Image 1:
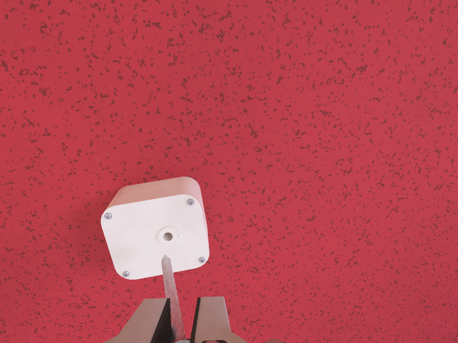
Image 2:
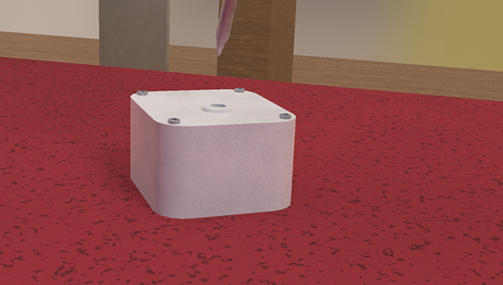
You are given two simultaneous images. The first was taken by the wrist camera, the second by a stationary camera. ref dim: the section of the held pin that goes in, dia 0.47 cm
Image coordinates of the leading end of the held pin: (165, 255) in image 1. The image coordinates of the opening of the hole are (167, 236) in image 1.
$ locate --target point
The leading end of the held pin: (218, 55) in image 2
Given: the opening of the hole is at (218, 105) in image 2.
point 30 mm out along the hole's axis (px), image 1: (162, 268)
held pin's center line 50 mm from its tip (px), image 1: (174, 314)
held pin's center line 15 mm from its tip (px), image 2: (226, 15)
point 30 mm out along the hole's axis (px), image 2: (220, 22)
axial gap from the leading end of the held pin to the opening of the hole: 18 mm
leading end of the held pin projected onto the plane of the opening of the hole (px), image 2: (216, 105)
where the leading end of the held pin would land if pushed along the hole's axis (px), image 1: (168, 237)

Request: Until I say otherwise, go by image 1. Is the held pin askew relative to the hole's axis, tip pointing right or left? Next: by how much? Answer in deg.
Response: left, 8°

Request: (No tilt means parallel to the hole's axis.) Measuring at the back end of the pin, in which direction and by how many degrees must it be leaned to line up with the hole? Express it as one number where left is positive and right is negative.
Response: +8°

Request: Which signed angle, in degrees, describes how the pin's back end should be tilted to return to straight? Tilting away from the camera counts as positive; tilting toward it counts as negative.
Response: +10°
